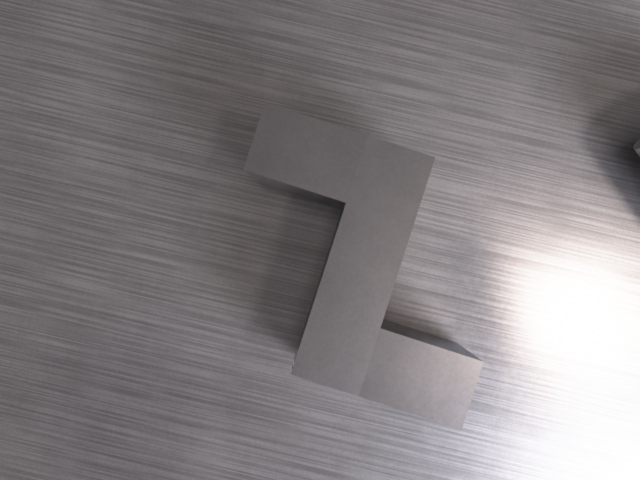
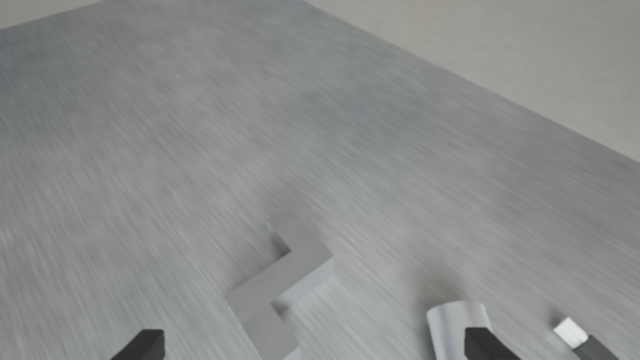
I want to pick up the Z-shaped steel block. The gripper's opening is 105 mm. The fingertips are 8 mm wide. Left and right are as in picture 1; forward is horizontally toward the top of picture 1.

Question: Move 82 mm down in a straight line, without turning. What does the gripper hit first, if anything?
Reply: Nothing
